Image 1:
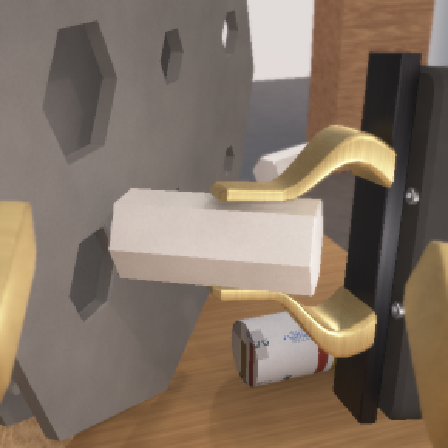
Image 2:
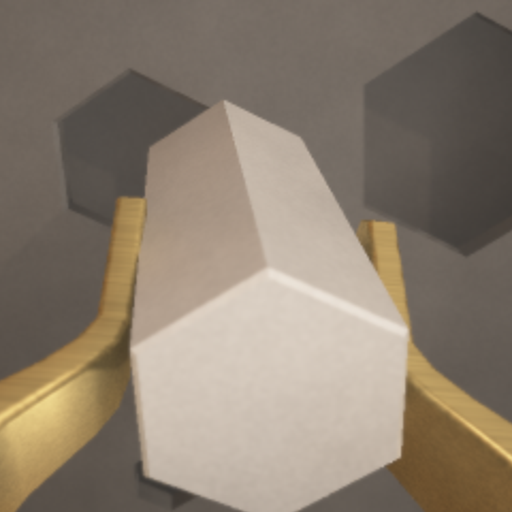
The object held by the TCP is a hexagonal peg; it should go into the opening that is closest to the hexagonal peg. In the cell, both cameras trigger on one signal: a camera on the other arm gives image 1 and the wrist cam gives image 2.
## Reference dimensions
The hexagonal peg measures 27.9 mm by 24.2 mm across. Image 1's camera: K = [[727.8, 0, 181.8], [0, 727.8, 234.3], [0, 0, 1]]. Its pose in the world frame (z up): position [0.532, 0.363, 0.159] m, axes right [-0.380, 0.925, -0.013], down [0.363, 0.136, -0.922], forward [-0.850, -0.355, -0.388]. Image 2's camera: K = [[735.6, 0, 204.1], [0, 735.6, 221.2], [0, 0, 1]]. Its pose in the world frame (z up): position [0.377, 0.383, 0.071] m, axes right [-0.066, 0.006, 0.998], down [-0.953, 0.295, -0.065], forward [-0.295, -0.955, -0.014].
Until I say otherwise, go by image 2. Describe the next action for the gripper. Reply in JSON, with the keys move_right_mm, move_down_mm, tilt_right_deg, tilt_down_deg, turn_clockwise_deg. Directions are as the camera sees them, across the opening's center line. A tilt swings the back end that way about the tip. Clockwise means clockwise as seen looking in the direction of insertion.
{"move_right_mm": -15.2, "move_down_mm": -1.1, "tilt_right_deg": -2, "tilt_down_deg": -6, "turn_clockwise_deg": 0}
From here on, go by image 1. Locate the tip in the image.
(124,232)
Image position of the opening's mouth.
(95,274)
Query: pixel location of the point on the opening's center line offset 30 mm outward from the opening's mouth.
(182,289)
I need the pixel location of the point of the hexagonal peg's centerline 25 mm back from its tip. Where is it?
(202,238)
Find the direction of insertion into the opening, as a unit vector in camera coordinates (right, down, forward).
[-0.92, -0.14, 0.36]
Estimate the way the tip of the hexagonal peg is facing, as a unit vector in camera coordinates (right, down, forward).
[-0.96, -0.07, 0.28]
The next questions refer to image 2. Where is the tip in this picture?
(226,182)
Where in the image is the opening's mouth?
(138,162)
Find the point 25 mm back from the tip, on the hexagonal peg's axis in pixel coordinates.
(239,247)
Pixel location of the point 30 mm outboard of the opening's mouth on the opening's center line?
(120,210)
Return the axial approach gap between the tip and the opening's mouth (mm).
10
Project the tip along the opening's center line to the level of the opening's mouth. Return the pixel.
(224,168)
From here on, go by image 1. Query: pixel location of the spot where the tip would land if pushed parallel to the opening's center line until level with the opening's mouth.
(95,228)
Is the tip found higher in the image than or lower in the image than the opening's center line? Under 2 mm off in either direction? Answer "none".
higher
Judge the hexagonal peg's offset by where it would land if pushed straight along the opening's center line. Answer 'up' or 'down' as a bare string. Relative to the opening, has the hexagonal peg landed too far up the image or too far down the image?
up
